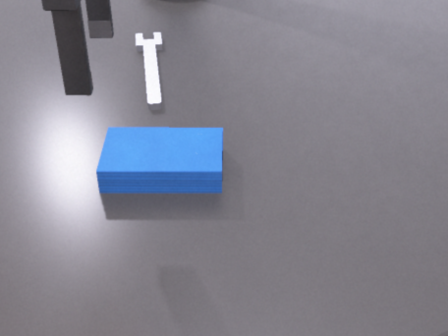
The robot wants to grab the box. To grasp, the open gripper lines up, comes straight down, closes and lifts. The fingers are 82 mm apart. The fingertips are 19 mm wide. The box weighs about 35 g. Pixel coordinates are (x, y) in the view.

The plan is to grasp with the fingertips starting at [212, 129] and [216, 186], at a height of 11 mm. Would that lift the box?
Yes
